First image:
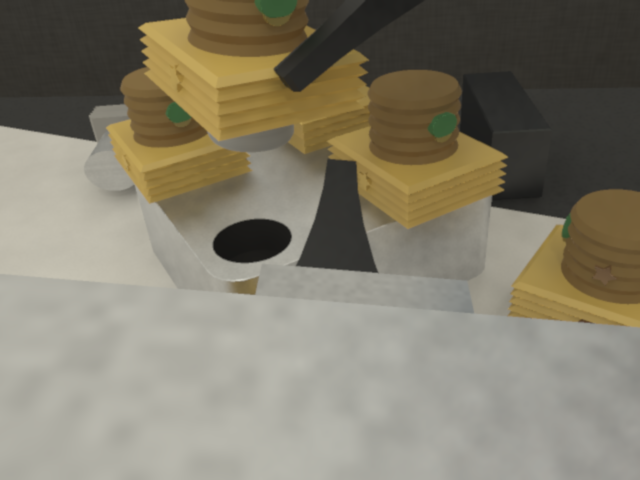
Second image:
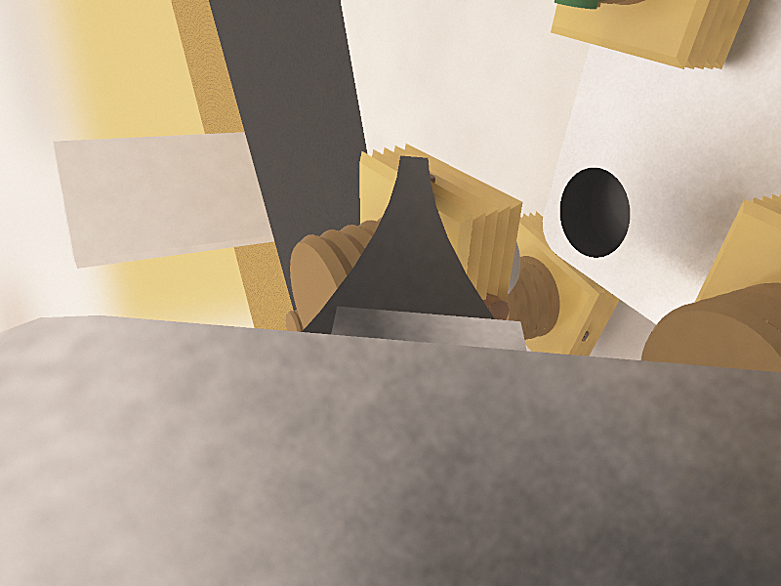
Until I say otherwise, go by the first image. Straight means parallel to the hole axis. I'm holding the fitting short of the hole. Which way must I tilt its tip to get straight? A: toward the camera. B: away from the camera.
A

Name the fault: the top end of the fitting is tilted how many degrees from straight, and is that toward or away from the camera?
2 degrees toward the camera

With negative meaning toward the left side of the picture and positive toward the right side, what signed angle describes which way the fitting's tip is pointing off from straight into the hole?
-6°

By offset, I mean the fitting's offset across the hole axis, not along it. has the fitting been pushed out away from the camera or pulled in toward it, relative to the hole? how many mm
pulled in toward the camera, 3.8 mm

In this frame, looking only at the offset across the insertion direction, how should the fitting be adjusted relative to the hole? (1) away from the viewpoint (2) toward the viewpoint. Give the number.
1

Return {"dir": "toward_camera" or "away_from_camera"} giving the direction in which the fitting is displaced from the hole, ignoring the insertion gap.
{"dir": "toward_camera"}

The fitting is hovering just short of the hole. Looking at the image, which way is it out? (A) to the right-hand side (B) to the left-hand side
A

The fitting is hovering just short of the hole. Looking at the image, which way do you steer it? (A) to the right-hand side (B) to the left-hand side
B

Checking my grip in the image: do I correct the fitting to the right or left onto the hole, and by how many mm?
Left, 4.6 mm
